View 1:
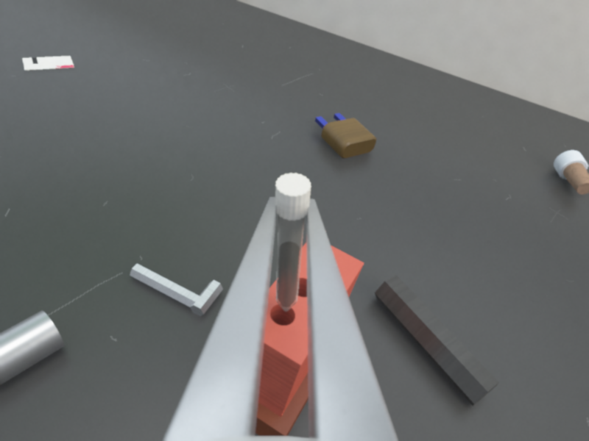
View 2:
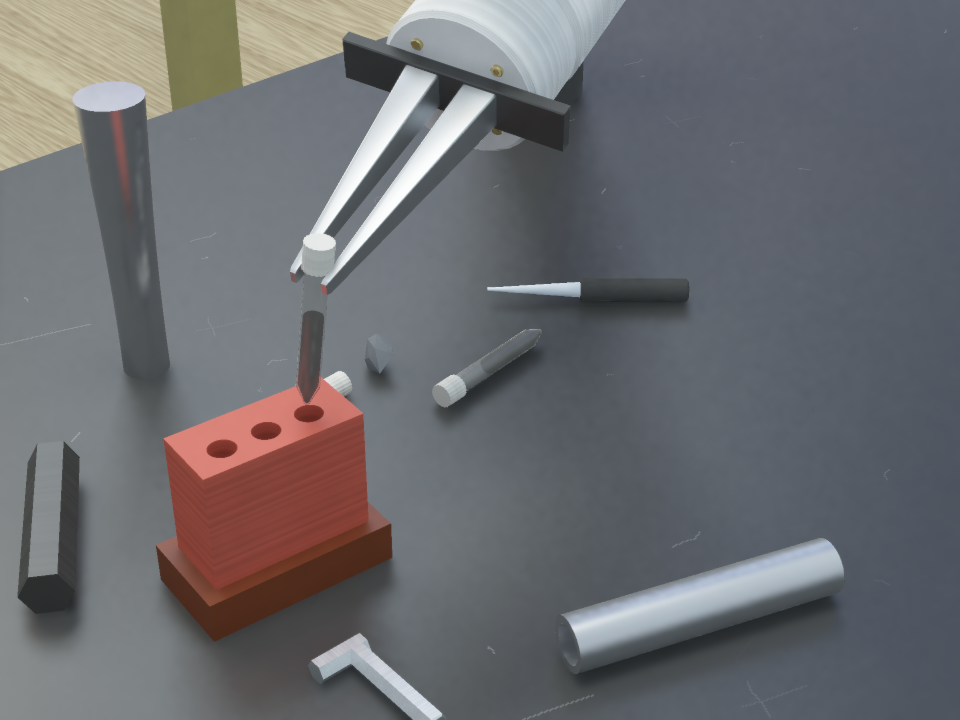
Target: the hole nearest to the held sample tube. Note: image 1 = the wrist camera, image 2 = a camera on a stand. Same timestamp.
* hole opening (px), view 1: (282, 314)
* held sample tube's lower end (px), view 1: (286, 309)
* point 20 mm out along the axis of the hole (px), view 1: (290, 286)
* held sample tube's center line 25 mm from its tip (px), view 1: (288, 272)
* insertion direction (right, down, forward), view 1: [-0.18, 0.70, 0.69]
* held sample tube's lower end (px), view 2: (306, 403)
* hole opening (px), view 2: (308, 413)
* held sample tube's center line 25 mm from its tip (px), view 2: (310, 348)
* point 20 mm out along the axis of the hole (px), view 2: (305, 368)
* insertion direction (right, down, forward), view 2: [0.00, 0.83, 0.56]
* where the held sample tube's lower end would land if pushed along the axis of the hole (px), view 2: (307, 412)
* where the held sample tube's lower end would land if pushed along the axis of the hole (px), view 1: (284, 314)
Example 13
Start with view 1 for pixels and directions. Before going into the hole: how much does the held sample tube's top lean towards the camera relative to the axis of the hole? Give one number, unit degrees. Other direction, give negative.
+3
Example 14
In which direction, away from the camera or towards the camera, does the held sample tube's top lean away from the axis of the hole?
towards
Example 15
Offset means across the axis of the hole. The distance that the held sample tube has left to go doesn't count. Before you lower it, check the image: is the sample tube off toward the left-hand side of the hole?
No
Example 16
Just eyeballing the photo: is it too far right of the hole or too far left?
It's too far right.
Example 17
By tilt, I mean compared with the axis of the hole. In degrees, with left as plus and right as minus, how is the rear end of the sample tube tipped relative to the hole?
+7°
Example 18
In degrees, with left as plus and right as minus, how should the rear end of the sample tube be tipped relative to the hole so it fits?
-7°
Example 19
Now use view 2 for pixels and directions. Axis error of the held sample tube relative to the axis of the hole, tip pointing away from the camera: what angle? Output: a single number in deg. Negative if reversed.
+3
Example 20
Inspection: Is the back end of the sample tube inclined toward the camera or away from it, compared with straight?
The back end is inclined 3° toward the camera.
